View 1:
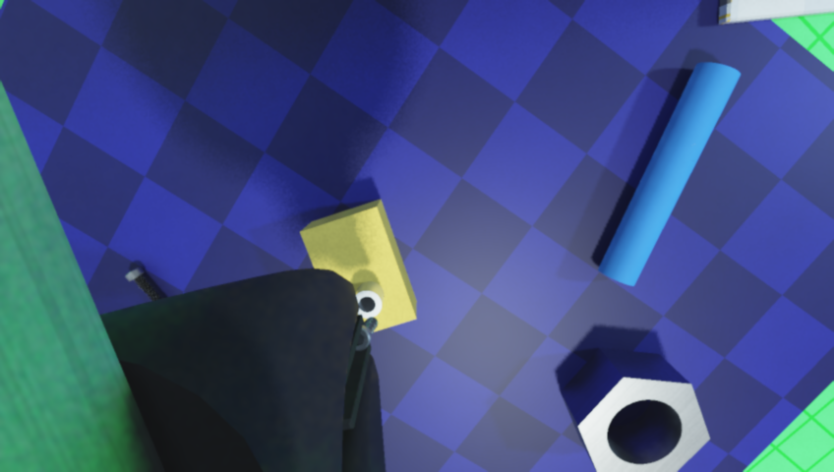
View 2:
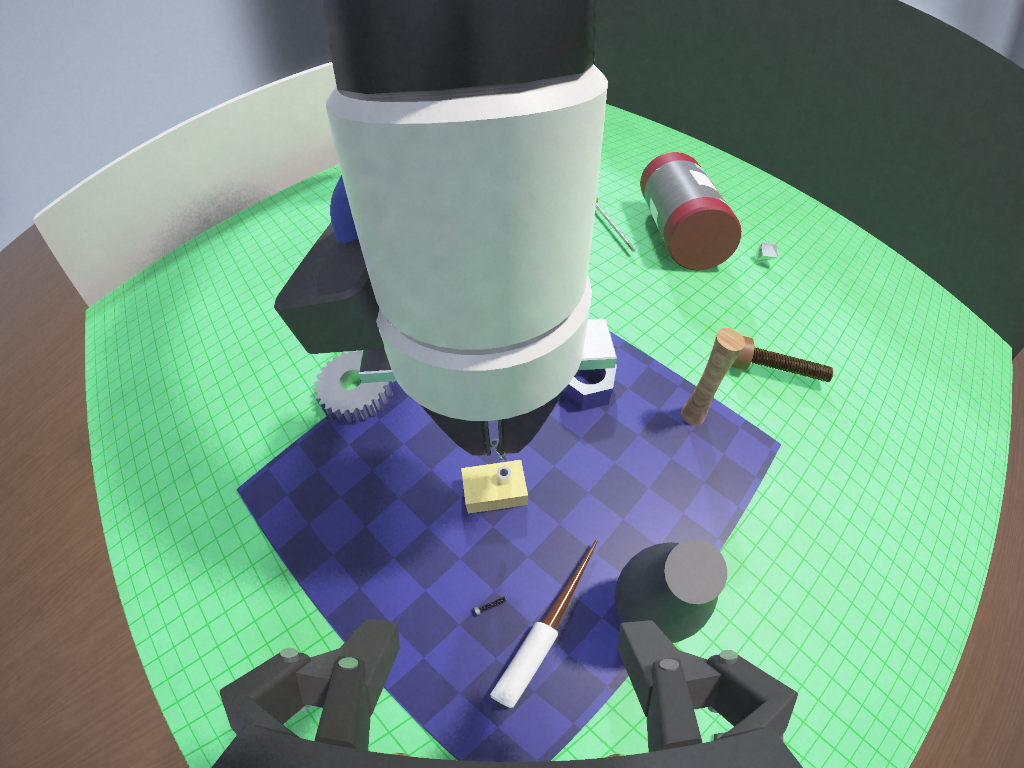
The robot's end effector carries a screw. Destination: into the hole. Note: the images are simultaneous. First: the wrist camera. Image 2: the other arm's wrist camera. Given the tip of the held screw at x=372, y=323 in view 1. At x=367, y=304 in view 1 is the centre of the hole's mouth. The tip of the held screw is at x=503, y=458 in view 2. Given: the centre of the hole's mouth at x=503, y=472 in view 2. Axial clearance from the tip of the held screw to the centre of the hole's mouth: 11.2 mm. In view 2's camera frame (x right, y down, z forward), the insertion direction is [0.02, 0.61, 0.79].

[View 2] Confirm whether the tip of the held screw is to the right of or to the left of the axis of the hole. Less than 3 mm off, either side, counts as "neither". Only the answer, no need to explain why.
neither

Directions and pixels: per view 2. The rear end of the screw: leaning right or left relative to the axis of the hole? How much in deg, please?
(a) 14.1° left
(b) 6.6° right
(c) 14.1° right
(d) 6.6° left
a

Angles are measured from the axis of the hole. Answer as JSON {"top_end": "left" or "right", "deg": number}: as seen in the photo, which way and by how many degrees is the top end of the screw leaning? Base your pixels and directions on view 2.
{"top_end": "left", "deg": 14.1}

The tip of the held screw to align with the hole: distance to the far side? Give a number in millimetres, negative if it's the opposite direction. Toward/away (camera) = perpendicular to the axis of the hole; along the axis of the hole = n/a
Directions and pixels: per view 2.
-2.3

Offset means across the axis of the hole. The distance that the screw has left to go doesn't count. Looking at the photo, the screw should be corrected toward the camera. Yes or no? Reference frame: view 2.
Yes
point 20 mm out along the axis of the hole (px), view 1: x=356, y=341
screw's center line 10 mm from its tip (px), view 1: x=363, y=332
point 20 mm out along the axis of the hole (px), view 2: x=502, y=453
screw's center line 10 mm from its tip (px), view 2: x=498, y=448
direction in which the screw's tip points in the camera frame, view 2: [0.26, 0.57, 0.78]
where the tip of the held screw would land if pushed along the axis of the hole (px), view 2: x=504, y=468
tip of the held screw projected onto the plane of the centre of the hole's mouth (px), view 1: x=376, y=304

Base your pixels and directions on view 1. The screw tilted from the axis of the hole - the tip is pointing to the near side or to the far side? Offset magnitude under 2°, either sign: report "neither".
far side

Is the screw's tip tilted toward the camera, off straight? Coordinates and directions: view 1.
No.

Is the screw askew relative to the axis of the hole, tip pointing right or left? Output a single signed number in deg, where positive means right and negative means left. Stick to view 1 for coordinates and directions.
6.9

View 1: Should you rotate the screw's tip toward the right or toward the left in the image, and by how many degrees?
Toward the left, 6.9°
